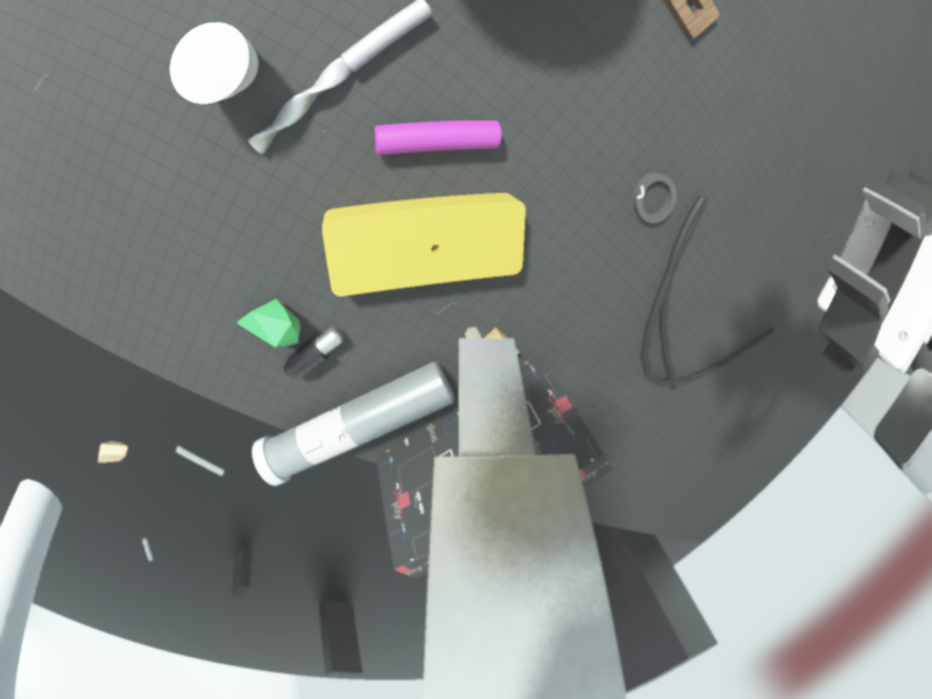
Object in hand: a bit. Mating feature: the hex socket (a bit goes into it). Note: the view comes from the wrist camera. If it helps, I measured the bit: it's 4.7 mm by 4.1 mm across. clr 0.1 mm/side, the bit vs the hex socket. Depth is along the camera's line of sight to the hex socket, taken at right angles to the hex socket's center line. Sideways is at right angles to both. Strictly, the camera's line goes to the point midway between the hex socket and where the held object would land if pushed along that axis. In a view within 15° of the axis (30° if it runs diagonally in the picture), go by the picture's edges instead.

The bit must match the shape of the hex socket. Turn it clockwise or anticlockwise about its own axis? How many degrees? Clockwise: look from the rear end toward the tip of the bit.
Hard to tell from this view: somewhere between 9 degrees clockwise and 21 degrees anticlockwise. I'd look again from closer, or from another side.

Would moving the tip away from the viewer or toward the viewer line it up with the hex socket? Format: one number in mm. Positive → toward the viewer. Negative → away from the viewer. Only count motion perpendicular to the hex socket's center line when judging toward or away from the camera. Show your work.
Tip at (472, 333), hex socket at (435, 248)
Gap along the axis ≈ 70.1 mm
Pushed straight in, it lands at (431, 254)
Its miss has a component of 3.1 px away from the viewer
Scale that way ≈ 1.97 px/mm
Offset = 3.1 / 1.97 = 1.6 mm
Answer: 1.6
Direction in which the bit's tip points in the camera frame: [-0.16, -0.43, 0.89]
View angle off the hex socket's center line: 23 degrees
